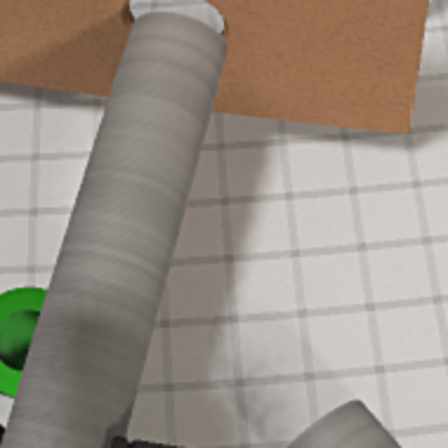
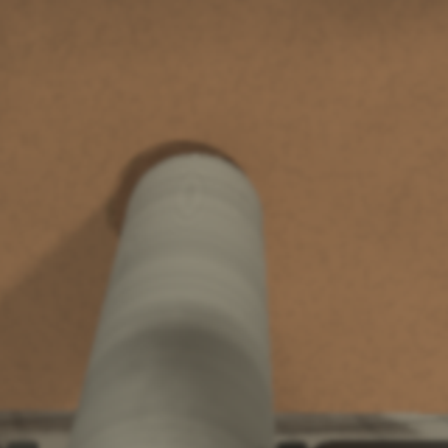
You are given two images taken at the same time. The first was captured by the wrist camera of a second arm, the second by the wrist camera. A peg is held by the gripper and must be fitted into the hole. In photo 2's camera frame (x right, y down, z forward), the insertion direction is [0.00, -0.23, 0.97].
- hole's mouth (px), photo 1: (174, 24)
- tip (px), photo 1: (179, 39)
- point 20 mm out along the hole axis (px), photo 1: (149, 121)
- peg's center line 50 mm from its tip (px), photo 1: (98, 315)
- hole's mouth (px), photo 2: (181, 214)
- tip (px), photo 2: (194, 219)
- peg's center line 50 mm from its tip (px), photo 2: (177, 399)
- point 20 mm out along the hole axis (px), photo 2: (184, 256)
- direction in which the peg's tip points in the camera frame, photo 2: [0.06, -0.31, 0.95]
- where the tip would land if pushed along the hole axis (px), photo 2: (194, 213)
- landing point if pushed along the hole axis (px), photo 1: (183, 25)
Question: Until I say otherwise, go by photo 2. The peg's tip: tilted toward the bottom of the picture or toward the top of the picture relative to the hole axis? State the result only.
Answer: up
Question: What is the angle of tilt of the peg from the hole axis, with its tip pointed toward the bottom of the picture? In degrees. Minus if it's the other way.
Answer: -5
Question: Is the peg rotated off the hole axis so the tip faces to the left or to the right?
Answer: right
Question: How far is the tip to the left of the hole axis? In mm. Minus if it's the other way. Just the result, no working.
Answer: -2
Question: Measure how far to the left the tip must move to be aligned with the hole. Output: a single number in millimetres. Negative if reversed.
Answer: 2
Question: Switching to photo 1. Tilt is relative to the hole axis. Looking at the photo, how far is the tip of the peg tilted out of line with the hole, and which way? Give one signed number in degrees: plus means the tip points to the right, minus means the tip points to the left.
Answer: 2°
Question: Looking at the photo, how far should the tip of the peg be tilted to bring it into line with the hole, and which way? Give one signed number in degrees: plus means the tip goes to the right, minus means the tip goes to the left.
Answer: -2°
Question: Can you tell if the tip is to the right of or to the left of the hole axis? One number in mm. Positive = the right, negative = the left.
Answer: 2
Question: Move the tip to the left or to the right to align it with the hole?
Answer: left
